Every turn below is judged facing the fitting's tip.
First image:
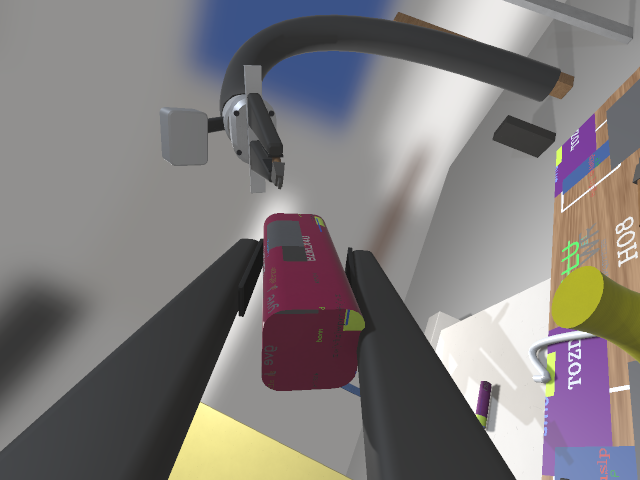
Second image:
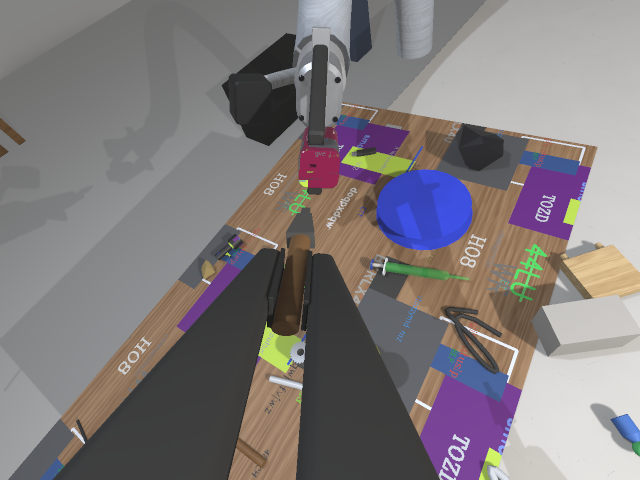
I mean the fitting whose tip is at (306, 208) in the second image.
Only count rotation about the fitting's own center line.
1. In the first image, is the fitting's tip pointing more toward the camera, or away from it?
toward
